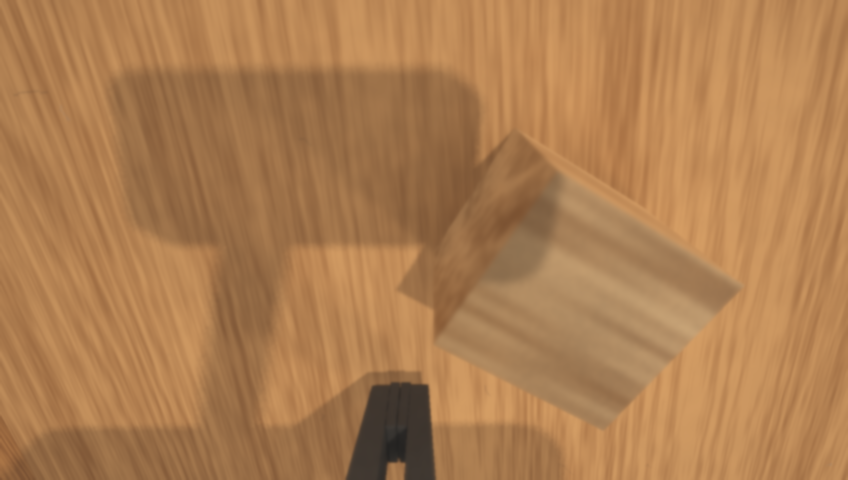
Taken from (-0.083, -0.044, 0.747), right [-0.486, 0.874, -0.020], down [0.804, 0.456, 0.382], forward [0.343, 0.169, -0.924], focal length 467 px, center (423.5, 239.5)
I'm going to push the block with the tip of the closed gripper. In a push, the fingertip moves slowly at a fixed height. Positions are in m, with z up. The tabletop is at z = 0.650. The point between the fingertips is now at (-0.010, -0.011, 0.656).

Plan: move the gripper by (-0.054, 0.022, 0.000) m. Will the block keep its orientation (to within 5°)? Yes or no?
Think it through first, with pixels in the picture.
The push goes from (401, 398) to (613, 264).
In the picture, it goes mostly right.
The center of mass is at (555, 265). Projected to the push's height, it's at (542, 241).
The push's line passes below the center of mass.
Pushing right, below the center of mass, turns it counterclockwise.
Answer: No
